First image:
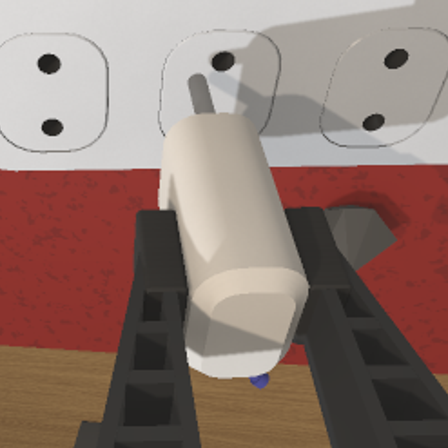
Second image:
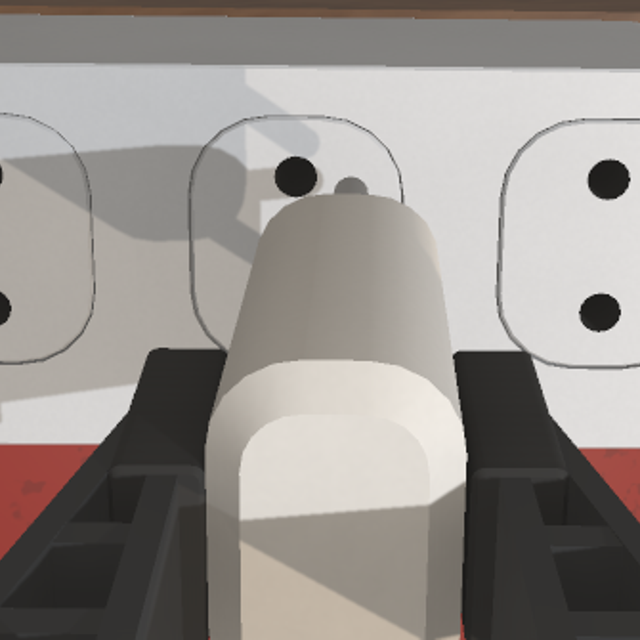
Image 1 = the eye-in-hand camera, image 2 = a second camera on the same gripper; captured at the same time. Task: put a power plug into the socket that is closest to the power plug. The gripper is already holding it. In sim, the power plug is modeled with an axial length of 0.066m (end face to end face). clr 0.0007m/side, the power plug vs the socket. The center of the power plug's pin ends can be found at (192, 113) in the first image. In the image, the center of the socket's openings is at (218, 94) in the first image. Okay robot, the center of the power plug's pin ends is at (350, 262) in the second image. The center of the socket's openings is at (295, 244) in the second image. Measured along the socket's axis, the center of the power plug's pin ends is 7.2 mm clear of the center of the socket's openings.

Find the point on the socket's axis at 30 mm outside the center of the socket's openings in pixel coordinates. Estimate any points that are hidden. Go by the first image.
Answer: (238, 175)

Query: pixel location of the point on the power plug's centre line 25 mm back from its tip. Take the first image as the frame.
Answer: (209, 183)

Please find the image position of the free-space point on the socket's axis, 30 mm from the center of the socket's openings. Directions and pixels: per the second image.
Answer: (285, 336)

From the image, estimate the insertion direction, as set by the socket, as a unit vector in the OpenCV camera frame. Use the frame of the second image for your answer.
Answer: [-0.01, -0.25, 0.97]

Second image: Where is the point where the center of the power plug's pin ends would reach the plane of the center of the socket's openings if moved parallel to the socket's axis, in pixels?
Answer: (350, 243)

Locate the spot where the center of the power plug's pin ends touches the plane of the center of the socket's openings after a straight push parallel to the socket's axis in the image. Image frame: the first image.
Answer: (188, 95)

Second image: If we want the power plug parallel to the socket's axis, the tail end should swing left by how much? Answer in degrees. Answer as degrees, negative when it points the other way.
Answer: -1

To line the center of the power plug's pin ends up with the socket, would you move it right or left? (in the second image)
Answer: left

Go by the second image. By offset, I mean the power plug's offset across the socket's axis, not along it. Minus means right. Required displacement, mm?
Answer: 7 mm
